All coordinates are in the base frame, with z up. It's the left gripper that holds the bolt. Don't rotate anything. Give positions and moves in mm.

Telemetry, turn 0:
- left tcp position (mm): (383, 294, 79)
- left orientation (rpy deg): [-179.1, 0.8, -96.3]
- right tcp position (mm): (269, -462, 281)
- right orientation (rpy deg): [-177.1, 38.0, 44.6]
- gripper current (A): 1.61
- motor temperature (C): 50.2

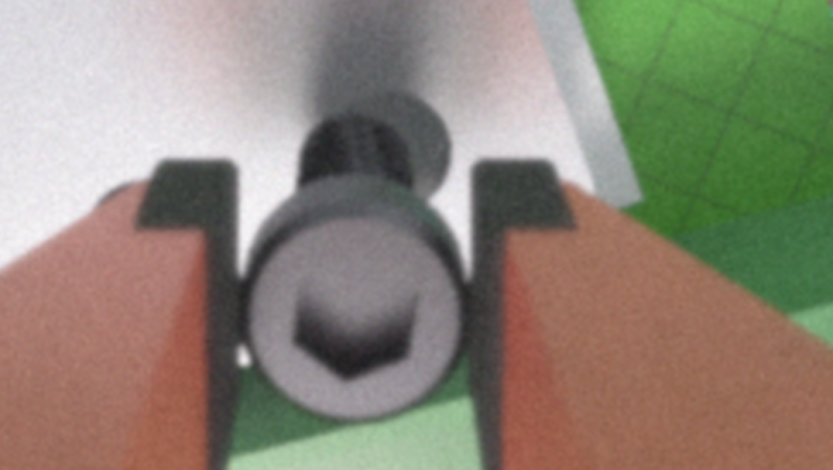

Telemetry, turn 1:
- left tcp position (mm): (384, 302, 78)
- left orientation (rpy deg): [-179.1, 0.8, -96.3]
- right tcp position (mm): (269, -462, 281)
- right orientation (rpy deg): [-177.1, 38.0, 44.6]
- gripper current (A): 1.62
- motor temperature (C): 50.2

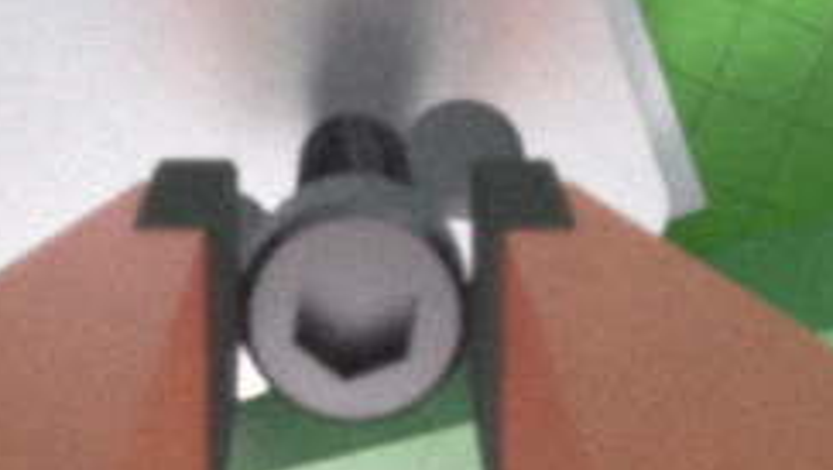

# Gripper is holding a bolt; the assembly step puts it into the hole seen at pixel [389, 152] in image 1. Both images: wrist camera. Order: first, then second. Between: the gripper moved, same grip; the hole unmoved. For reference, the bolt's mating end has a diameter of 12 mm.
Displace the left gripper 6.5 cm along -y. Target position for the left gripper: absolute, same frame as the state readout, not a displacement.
(384, 237, 78)
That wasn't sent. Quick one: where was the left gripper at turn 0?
(383, 294, 79)
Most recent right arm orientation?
[-177.1, 38.0, 44.6]
